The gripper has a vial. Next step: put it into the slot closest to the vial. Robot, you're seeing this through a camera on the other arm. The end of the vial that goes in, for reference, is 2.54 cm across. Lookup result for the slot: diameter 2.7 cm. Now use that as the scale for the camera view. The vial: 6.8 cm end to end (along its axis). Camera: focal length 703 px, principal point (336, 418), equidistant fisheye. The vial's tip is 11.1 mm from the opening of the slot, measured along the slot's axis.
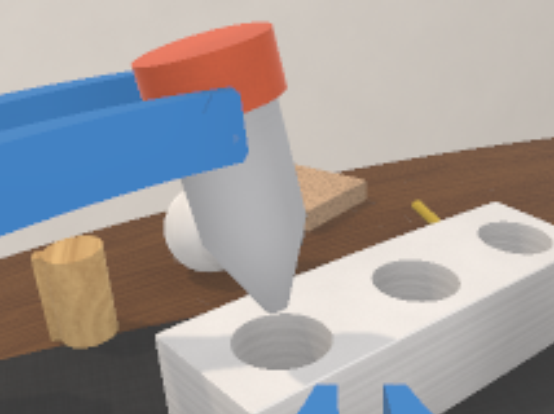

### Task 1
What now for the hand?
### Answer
Swing the vial's top 11° right, pivoting on its lower end. Shift the vial 0.9 mm right and 1.1 mm away from the camera. Then slide it straight in.
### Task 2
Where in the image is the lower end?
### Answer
(276, 305)
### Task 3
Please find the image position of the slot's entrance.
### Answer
(281, 340)
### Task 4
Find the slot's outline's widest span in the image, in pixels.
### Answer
103
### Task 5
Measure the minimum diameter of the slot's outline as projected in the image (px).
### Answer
56
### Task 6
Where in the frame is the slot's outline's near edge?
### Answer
(283, 369)
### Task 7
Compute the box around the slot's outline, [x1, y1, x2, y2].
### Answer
[230, 313, 333, 369]
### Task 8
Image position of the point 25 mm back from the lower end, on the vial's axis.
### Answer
(251, 218)
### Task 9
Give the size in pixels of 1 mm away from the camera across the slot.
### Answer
2.1
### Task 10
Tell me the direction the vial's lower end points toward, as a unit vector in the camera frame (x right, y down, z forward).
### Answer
[0.19, 0.73, 0.66]
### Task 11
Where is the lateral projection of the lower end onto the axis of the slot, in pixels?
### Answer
(279, 303)
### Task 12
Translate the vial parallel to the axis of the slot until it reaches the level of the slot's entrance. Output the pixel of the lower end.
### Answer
(278, 342)
